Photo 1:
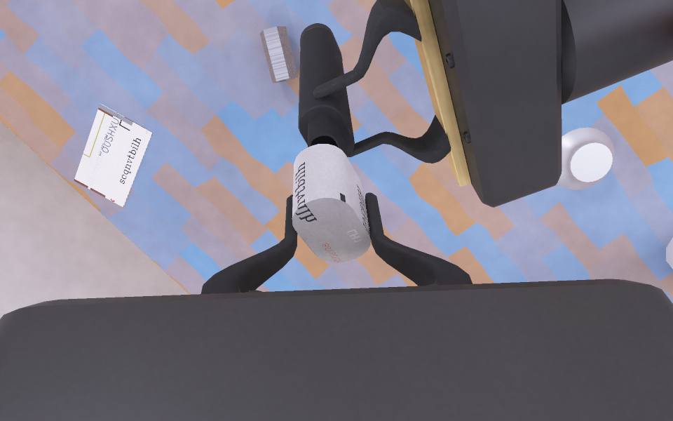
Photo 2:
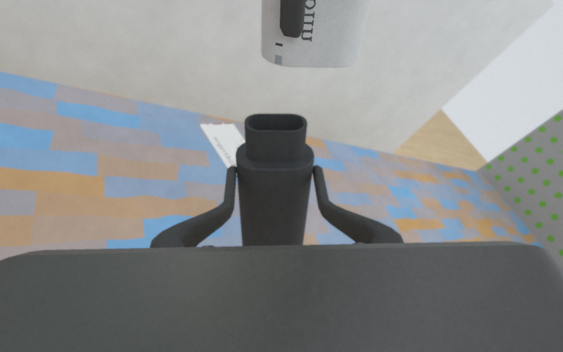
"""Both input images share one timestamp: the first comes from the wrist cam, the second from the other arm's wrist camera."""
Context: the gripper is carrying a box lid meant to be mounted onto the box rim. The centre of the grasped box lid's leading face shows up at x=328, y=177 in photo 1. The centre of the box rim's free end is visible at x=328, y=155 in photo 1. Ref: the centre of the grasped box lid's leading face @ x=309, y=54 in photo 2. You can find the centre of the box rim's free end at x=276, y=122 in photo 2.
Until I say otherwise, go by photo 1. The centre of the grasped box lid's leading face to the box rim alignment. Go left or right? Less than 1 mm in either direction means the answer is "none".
none
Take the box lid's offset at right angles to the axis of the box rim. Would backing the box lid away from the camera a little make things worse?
No
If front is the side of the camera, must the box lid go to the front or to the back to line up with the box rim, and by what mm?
To the back, 9.5 mm.
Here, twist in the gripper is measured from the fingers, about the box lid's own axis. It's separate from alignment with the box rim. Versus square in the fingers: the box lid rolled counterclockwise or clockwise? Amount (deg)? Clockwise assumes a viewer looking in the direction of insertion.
Counterclockwise, 26°
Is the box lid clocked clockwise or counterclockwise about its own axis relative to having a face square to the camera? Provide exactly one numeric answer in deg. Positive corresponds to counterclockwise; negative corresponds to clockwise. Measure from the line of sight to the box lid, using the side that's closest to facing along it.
23
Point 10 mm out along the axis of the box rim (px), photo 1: x=329, y=171
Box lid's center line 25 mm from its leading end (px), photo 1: x=332, y=232
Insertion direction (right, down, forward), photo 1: [-0.06, -0.71, 0.70]
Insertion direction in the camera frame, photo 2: [-0.04, 0.75, 0.66]
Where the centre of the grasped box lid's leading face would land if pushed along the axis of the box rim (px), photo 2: x=302, y=127
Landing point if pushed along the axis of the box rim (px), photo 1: x=326, y=135
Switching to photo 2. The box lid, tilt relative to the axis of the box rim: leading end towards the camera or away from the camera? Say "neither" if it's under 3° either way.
neither
